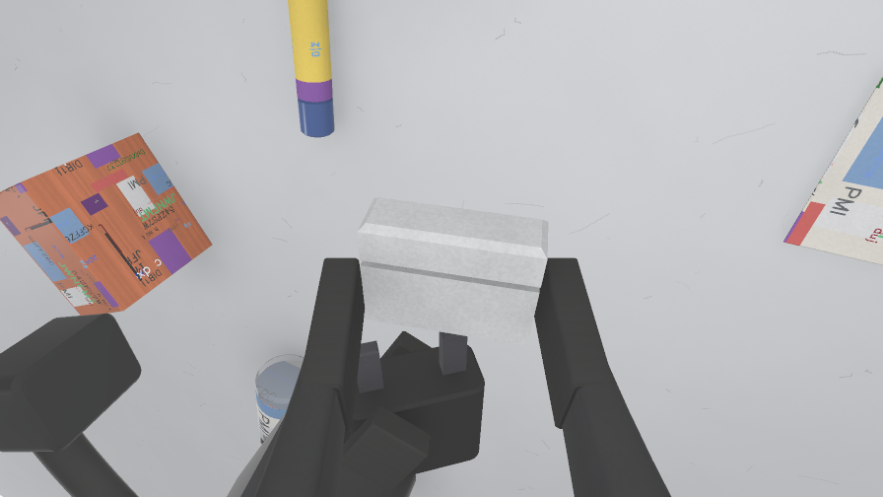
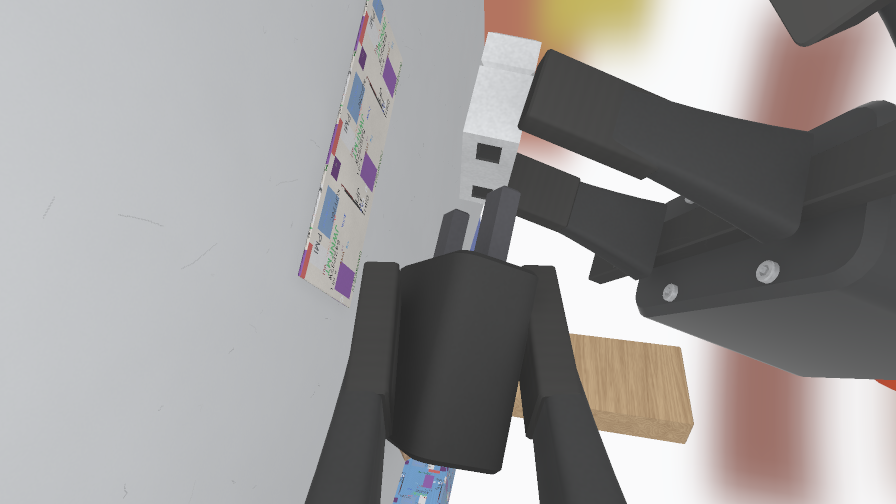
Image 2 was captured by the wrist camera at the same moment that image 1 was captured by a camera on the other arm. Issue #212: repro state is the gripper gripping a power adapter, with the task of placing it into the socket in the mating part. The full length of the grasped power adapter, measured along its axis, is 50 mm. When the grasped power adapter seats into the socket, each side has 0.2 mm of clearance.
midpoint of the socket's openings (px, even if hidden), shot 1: [448, 313]
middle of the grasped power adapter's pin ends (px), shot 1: [409, 338]
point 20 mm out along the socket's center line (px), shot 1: [444, 367]
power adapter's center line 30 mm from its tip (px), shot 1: [414, 409]
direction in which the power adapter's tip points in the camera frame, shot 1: [-0.01, -0.77, -0.64]
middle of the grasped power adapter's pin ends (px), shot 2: [478, 203]
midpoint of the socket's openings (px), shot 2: [484, 175]
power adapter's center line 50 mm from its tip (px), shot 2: [423, 442]
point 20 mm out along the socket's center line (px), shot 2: [466, 254]
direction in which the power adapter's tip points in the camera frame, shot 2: [0.23, -0.95, 0.21]
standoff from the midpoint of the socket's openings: 10.9 mm
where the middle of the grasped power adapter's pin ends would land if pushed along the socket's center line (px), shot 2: [489, 157]
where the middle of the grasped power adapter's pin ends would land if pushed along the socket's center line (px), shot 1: [409, 307]

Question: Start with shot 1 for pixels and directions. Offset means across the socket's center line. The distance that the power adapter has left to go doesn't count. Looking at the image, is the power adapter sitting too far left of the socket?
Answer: Yes

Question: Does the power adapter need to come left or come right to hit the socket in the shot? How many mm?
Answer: Right, 9.0 mm

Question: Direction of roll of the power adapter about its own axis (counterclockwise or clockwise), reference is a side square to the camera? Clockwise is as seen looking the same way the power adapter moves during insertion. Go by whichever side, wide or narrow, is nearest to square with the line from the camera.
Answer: clockwise

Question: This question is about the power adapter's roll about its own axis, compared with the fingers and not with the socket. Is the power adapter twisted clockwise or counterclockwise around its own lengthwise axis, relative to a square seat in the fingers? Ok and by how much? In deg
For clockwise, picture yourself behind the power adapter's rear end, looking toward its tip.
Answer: clockwise, 22 degrees

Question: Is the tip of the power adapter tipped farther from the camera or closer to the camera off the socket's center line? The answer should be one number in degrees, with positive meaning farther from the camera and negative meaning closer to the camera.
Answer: 1

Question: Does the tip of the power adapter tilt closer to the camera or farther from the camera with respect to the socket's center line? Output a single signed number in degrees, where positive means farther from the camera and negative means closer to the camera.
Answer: 1

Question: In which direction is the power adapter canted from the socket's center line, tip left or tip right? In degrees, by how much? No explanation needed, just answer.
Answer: left, 3 degrees

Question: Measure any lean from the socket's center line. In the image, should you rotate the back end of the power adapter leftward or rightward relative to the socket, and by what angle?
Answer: Leftward, 3°

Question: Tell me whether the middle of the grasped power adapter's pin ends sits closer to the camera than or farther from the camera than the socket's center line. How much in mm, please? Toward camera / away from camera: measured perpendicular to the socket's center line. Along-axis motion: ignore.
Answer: farther, 1.3 mm

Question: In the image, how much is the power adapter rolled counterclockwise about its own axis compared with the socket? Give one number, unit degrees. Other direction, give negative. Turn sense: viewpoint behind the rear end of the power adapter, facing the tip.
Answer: -25
